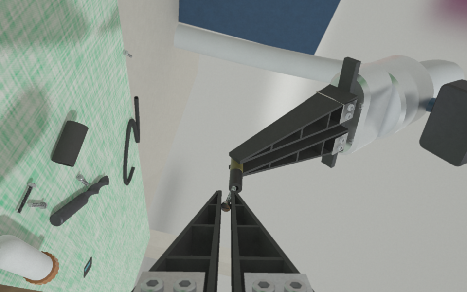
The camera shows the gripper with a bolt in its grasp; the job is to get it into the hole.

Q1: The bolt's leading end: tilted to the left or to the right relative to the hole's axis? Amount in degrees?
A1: right, 11°
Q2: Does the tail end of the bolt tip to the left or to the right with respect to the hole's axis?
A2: left
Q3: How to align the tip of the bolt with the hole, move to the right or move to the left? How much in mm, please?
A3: right, 0.9 mm
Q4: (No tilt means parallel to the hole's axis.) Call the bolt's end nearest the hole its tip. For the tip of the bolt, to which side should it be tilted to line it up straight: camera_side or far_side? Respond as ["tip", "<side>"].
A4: ["tip", "camera_side"]
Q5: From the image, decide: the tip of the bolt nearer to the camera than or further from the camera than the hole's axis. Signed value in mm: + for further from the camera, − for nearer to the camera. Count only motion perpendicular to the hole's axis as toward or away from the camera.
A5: -4.3
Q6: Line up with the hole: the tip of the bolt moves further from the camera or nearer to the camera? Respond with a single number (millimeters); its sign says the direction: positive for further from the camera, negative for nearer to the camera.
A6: 4.3
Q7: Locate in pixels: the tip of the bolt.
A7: (234, 187)
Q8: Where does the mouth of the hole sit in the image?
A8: (235, 188)
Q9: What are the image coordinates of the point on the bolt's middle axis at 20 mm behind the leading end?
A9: (226, 206)
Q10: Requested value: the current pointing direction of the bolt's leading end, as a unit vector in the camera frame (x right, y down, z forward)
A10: [0.22, -0.39, 0.89]
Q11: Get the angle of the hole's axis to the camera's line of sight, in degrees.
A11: 42°
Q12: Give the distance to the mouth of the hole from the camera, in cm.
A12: 21.0 cm
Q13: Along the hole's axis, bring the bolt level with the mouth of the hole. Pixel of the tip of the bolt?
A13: (234, 183)
